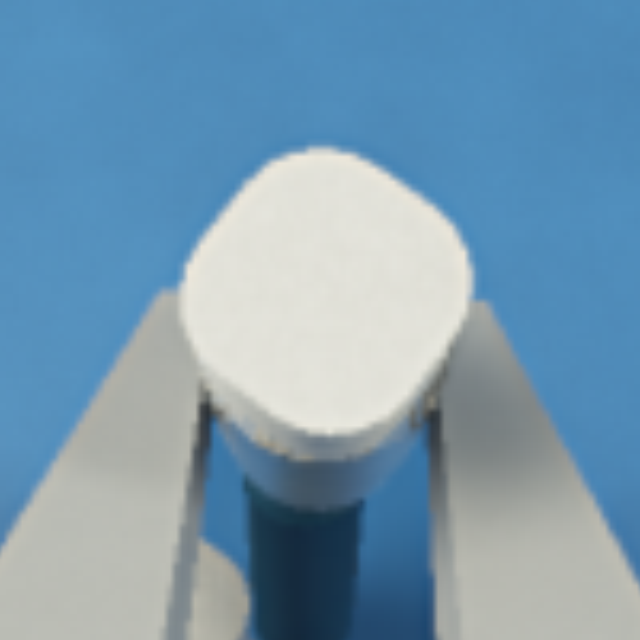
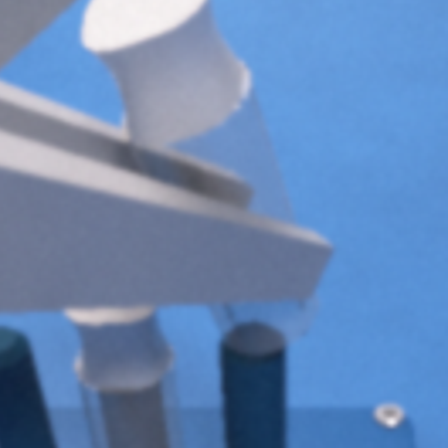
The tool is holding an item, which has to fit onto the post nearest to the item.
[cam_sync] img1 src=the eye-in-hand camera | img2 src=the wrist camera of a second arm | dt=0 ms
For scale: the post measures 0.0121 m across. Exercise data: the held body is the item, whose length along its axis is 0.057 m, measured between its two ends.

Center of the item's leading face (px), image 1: x=318, y=420
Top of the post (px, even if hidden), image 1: x=305, y=461
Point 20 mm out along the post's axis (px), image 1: x=306, y=364
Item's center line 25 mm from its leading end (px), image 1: x=321, y=375
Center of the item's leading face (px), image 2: x=268, y=315
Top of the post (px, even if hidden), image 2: x=251, y=335
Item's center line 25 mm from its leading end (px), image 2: x=224, y=201
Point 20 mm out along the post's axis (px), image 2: x=248, y=231
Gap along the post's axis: 3.5 mm
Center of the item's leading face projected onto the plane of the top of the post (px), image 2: x=269, y=332
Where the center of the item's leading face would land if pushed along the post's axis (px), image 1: x=318, y=435
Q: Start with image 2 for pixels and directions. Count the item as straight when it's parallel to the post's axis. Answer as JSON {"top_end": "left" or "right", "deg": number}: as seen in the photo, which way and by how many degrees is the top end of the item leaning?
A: {"top_end": "left", "deg": 15}
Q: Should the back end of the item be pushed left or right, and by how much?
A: Right, 15°
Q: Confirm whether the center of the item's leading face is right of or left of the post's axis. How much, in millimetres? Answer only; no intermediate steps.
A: 3.0 mm right
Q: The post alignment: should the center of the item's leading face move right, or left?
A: Left
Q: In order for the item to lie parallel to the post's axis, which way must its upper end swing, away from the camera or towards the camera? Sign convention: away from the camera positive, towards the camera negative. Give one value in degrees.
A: 10
